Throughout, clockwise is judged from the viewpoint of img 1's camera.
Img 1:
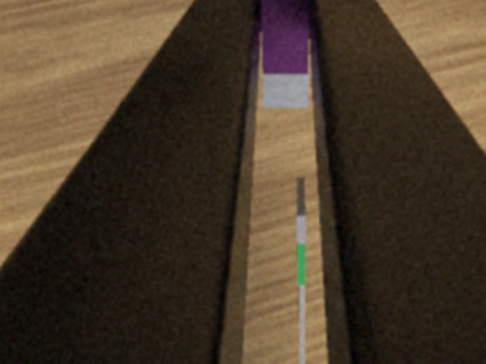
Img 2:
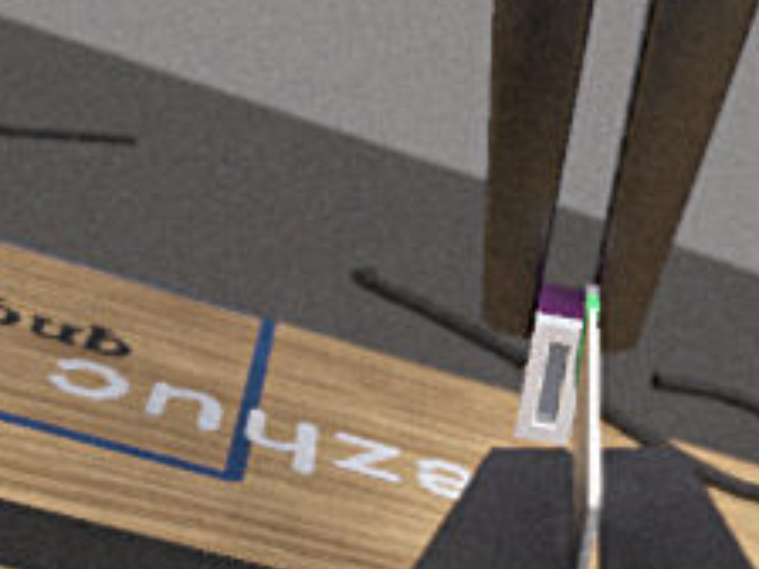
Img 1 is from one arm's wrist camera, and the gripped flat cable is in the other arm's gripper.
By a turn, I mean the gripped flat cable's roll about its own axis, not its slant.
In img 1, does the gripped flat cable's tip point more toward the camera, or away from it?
Toward
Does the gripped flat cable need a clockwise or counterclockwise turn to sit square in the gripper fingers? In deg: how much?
Clockwise, 9°
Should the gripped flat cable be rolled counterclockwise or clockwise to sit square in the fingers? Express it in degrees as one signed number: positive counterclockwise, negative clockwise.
-9
